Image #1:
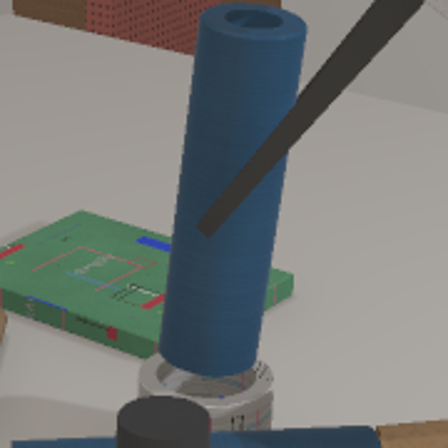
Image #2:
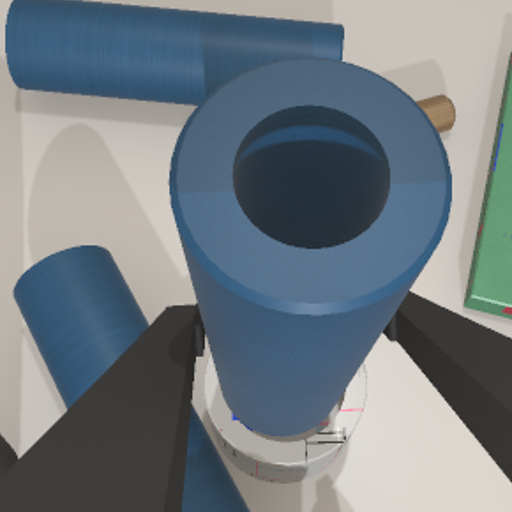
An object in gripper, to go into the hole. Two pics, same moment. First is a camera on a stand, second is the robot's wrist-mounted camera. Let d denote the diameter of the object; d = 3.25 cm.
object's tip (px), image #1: x=207, y=352
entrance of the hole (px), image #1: x=206, y=374
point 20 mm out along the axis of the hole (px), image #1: x=208, y=320
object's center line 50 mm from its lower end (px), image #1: x=226, y=215
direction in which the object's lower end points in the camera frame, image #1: [-0.05, 0.88, 0.48]
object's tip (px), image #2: x=281, y=374
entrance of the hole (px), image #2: x=285, y=381
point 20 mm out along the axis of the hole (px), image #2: x=288, y=359
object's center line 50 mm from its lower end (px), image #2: x=288, y=324
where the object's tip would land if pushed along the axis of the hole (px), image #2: x=280, y=383
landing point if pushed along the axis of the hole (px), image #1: x=206, y=376

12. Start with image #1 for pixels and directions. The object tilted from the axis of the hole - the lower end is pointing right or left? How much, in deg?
left, 5°

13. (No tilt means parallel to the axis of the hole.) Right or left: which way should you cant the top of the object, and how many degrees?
Left, 5 degrees

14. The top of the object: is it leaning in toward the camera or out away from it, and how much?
In toward the camera, 2 degrees

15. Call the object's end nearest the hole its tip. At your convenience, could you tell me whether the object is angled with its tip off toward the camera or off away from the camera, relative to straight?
Away

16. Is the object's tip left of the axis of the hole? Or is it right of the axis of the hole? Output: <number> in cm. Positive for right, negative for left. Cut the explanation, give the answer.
0.0

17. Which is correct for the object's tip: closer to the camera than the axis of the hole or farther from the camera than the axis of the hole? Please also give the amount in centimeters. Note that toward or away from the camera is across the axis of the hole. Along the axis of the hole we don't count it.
closer, 0.2 cm

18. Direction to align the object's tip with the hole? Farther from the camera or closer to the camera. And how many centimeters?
farther, 0.2 cm

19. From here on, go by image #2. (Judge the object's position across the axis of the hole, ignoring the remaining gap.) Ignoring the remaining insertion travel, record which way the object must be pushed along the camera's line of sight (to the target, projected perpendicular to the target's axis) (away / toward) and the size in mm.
Away, 1 mm

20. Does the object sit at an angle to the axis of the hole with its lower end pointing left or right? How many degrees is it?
left, 1°
